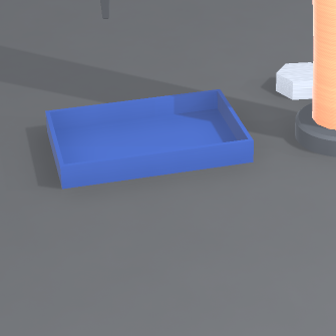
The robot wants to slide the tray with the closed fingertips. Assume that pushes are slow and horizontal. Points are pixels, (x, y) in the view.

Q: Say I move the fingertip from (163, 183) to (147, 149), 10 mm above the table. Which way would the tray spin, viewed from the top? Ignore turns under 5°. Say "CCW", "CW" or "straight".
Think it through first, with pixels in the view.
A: In the view, it goes mostly up.
The center of mass is at (146, 140).
The push's line passes through the center of mass.
Pushing up, through the center of mass, slides it with almost no turn.
Answer: straight
